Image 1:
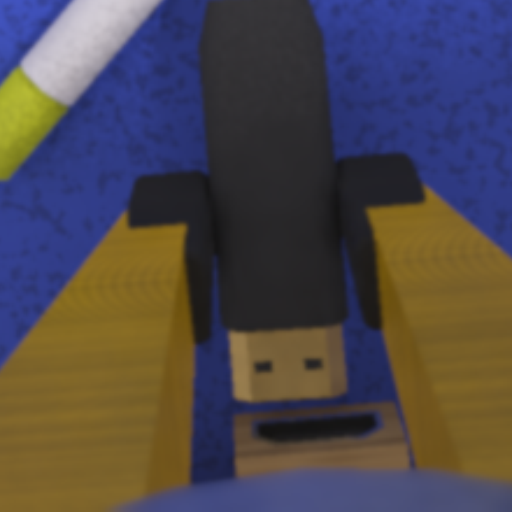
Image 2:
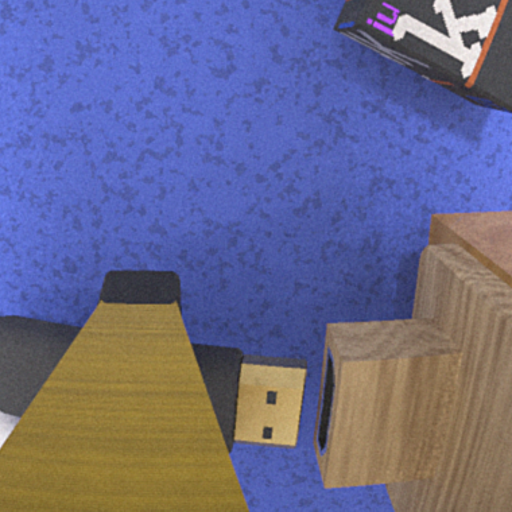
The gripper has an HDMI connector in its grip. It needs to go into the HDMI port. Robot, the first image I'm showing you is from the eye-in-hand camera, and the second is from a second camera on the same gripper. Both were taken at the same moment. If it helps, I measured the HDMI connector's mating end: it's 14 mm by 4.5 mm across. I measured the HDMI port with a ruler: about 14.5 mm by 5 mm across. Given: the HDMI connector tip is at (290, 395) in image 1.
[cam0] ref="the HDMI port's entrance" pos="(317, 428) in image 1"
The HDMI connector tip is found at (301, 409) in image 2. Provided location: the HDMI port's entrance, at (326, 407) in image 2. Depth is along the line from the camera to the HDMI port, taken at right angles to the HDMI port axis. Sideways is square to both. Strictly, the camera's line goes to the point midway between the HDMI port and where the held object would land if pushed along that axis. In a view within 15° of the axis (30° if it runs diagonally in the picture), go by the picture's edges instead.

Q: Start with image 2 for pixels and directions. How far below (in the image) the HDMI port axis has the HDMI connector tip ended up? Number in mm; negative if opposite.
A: 0.1

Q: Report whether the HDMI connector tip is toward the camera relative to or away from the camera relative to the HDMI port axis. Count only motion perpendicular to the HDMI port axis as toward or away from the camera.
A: Away

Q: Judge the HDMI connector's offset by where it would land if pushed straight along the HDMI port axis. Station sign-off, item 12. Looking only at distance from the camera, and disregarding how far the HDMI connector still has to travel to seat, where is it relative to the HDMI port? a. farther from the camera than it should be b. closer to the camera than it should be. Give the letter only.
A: a

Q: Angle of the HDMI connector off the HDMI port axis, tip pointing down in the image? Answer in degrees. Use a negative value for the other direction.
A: 7

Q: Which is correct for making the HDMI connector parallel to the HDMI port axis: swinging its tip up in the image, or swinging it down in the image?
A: Up

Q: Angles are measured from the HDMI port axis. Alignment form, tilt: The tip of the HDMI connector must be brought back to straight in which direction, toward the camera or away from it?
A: The tip must be brought back 8° away from the camera.

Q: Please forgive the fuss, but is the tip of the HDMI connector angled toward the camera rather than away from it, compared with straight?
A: Yes
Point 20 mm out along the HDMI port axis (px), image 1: (301, 269)
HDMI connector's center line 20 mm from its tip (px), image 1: (276, 232)
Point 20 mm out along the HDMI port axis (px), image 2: (174, 408)
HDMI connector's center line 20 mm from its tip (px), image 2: (160, 393)
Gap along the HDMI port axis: 2.6 mm
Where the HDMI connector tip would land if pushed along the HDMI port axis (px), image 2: (320, 408)
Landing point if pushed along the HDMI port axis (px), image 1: (293, 415)

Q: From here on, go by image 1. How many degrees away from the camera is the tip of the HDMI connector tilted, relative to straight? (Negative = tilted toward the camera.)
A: -10°

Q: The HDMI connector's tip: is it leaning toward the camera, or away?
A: toward
